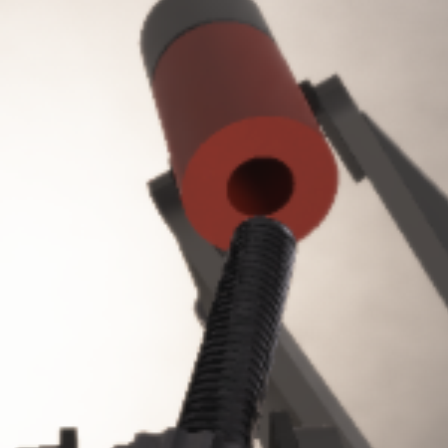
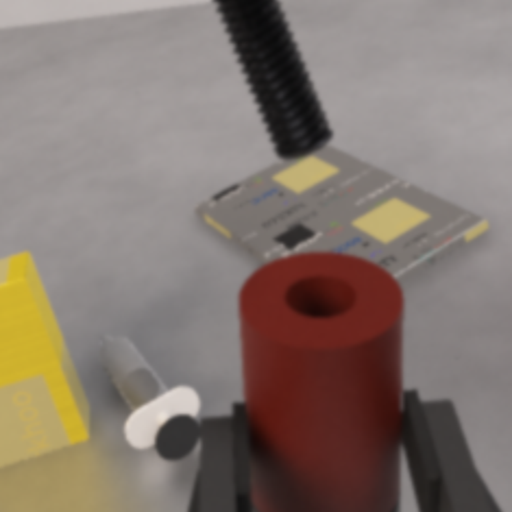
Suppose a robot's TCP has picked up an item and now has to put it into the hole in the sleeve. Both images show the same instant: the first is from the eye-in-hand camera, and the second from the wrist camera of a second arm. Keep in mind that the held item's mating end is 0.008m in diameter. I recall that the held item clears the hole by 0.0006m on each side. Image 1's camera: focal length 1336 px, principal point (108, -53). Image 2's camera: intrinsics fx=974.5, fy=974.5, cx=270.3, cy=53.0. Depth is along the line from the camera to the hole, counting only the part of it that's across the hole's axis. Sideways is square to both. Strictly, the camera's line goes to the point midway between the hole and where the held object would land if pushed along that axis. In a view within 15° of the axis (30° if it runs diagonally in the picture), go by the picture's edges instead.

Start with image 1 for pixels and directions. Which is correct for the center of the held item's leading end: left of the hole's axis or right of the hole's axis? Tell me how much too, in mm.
2.0 mm left
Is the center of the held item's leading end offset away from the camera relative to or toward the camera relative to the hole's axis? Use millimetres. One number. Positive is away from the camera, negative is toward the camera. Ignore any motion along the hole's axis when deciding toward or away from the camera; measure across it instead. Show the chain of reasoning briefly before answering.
Image 1: tip at (265, 242), hole at (260, 186)
Image 2: tip at (305, 146), hole at (320, 296)
Let g be the gap along the axis, d the offset away from image 1's camera, and s the offset to the right in image 1
s ≈ -2.0 mm
In image 1 it looks 6.2 mm out along the axis: 0.55 g + 0.83 d + 0.01 s = 6.2
In image 2 it looks 18.4 mm out along the axis: 0.82 g - 0.57 d - 0.05 s = 18.4
Solving: g = 18.8 mm, d = -5.0 mm
Final answer: -5.0
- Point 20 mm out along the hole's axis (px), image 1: (295, 275)
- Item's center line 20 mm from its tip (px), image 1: (235, 355)
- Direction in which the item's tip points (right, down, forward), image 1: [0.26, -0.39, 0.88]
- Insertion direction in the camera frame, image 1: [-0.10, -0.36, 0.93]
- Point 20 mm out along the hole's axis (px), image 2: (317, 156)
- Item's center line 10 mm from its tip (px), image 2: (276, 74)
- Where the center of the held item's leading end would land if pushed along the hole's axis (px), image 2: (308, 273)
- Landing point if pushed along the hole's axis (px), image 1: (235, 161)
